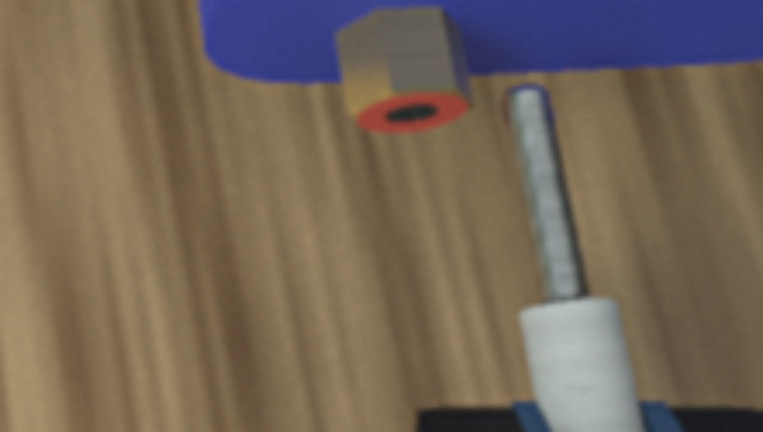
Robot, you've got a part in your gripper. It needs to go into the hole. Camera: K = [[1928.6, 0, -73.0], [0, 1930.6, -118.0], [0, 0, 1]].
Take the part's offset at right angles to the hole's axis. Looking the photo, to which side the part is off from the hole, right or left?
Right
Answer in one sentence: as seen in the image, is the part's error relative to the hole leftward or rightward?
Its error is rightward.
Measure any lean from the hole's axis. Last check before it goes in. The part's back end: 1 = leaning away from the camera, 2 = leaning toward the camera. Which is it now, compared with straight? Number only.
1
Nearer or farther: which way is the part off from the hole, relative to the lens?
Nearer
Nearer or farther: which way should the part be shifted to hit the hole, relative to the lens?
Farther
